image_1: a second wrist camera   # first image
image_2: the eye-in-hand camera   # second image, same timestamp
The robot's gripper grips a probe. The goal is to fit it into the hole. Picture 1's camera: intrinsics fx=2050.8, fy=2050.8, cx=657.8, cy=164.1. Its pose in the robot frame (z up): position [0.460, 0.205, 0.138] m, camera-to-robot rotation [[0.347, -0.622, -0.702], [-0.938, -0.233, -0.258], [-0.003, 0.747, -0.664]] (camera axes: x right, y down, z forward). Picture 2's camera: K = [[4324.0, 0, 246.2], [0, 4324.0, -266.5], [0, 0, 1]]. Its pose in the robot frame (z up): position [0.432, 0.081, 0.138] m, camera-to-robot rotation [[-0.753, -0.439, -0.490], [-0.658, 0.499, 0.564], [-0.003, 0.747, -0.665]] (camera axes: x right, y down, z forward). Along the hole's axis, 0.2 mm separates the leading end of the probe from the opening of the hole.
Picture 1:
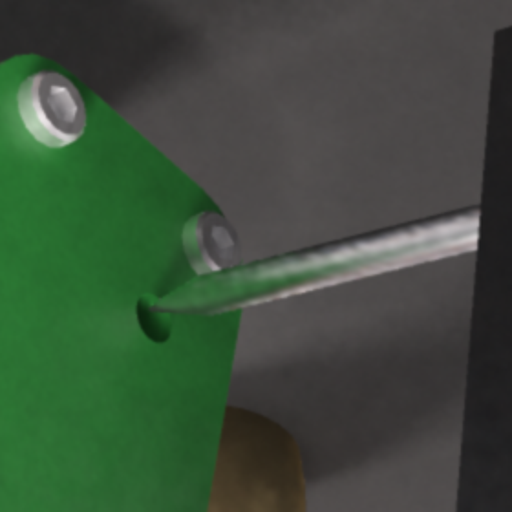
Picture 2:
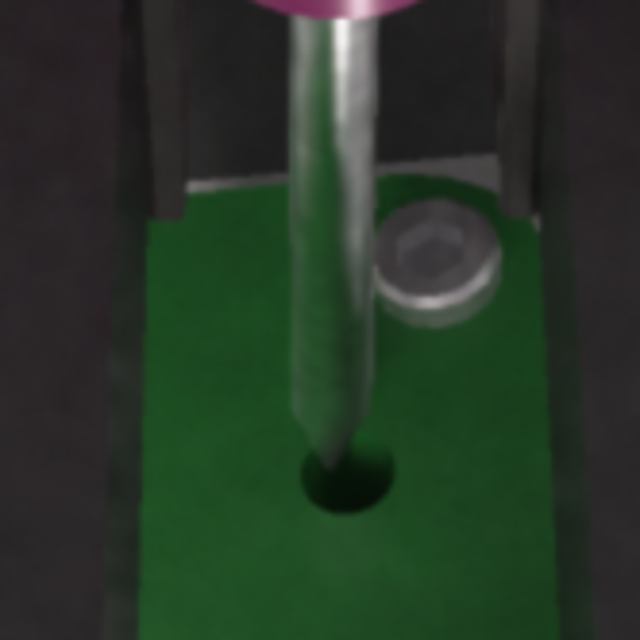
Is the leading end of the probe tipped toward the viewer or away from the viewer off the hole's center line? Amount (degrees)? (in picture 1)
Toward, 5°
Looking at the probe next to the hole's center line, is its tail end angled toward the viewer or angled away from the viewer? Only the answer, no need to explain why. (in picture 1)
Away
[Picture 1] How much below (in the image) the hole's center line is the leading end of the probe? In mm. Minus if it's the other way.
-1
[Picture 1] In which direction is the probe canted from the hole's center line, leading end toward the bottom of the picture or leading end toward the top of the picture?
Up
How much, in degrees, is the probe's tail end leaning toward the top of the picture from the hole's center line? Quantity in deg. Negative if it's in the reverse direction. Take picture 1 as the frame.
-7
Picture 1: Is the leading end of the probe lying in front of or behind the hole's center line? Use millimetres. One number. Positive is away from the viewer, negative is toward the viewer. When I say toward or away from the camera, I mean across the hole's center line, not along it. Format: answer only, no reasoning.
0
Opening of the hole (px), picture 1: (154, 318)
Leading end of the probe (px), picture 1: (150, 308)
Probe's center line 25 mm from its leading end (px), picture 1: (433, 237)
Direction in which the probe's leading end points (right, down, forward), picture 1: [-0.93, 0.23, 0.28]
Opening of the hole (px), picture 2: (348, 473)
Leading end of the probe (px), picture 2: (330, 463)
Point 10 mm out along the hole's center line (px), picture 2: (313, 344)
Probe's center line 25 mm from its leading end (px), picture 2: (333, 119)
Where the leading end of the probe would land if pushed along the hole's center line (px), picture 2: (330, 466)
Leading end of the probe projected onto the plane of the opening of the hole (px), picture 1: (148, 309)
